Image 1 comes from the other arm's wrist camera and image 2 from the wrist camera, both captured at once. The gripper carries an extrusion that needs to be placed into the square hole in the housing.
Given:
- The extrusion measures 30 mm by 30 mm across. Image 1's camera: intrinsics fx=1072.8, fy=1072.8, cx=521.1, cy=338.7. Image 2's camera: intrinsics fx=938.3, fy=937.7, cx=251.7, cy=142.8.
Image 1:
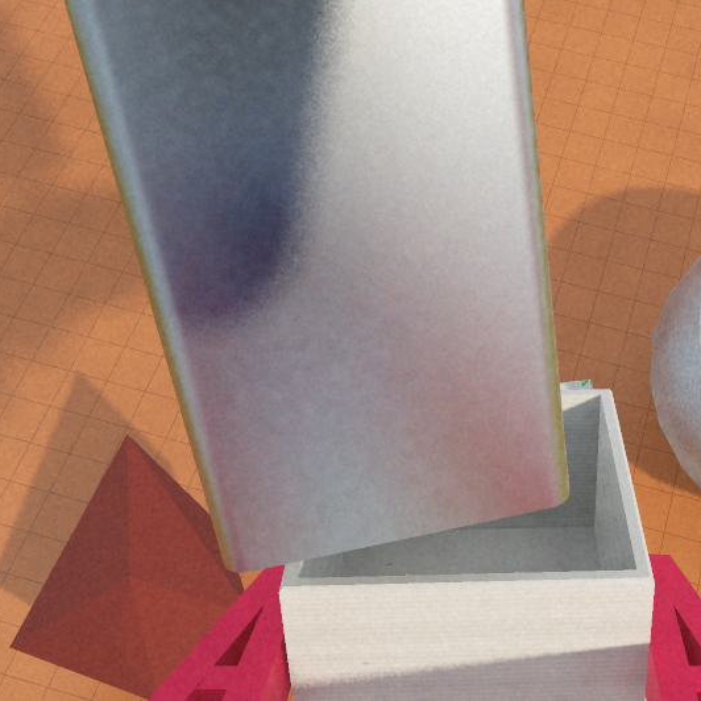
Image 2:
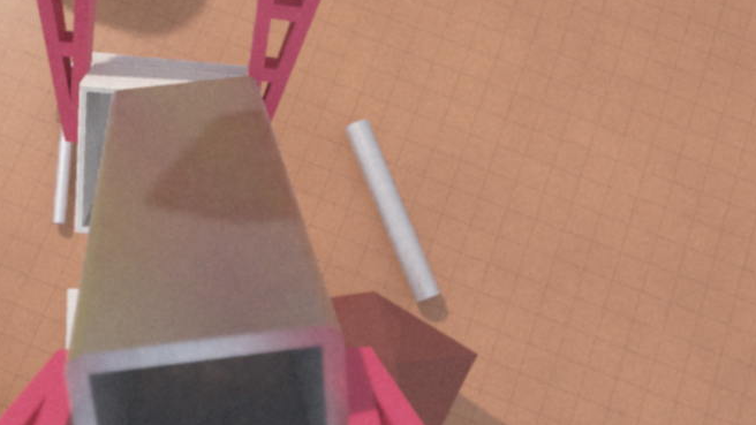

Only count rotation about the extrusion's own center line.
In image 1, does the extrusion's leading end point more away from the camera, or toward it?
Away
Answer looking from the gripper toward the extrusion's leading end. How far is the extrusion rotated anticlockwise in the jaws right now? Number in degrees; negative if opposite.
4
